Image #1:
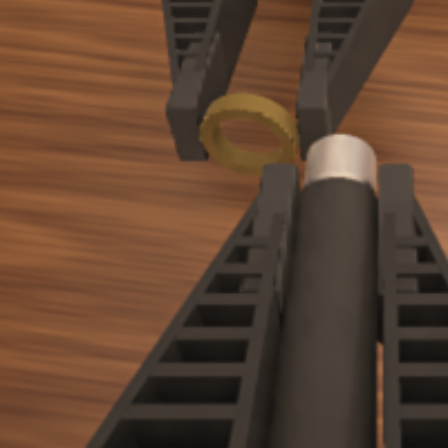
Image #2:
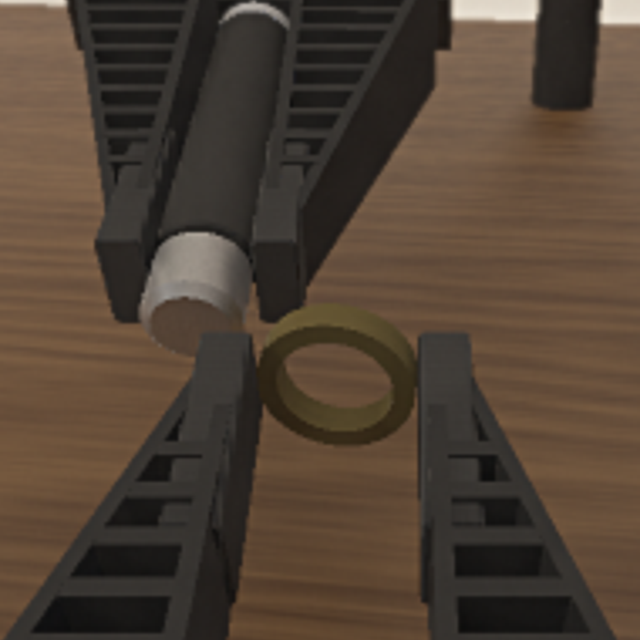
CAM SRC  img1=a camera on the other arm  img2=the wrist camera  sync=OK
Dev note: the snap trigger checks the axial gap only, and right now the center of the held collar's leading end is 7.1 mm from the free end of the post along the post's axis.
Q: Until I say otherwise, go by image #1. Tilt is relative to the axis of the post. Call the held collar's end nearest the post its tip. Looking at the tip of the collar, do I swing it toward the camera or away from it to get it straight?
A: Toward
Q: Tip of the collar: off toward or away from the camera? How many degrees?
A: Away, 5°
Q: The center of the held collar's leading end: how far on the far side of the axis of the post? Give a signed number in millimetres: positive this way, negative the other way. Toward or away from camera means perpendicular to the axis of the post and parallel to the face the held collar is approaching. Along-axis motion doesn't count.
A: 7.4
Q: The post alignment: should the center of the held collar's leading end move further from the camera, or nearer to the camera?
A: Nearer
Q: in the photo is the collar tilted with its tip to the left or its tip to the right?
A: left
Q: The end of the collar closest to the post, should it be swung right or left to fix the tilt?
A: It should be swung right.
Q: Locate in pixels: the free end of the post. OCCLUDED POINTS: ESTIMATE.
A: (341, 155)
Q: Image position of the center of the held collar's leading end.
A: (247, 144)
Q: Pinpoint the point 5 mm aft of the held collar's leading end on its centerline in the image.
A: (252, 132)
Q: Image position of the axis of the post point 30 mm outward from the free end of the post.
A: (346, 88)
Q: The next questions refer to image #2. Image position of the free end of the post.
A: (190, 327)
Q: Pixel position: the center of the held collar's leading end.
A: (340, 365)
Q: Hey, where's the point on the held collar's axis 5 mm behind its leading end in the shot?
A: (335, 385)
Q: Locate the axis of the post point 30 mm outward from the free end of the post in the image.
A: (159, 462)
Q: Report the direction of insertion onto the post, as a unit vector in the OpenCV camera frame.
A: [0.00, -0.68, 0.73]
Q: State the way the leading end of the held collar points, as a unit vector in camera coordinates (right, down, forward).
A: [0.12, -0.63, 0.77]
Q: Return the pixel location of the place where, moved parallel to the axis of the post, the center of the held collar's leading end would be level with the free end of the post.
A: (342, 337)
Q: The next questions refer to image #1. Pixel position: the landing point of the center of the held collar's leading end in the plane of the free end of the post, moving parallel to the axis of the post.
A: (243, 162)
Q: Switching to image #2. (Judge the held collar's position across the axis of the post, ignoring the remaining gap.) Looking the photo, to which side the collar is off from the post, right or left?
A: Right
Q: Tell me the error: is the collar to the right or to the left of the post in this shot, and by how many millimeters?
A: To the right, 26.2 millimeters
